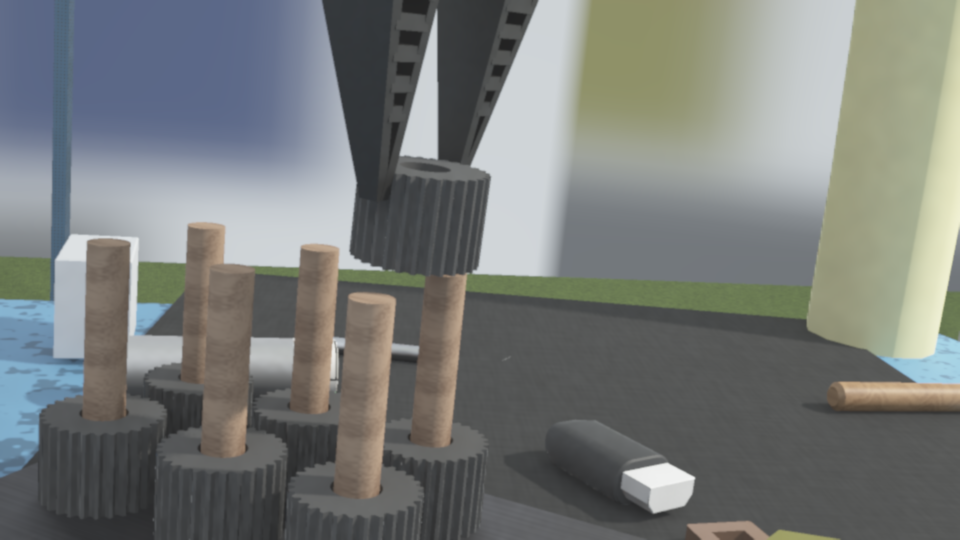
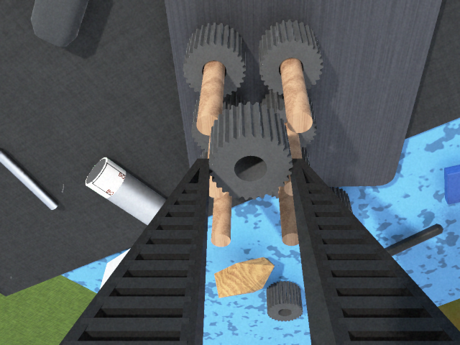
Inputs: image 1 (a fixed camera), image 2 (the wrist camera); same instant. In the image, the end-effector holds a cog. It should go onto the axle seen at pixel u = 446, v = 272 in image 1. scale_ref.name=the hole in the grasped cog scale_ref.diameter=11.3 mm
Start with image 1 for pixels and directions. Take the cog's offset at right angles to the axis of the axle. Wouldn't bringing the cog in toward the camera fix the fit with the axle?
No

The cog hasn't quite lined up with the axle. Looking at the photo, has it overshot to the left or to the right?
It has overshot to the left.

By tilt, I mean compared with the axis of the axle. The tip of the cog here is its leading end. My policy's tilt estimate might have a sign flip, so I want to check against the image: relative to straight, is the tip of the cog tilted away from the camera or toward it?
The tip is tilted away from the camera.

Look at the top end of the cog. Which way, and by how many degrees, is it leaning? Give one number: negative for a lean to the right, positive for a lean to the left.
-1.9°
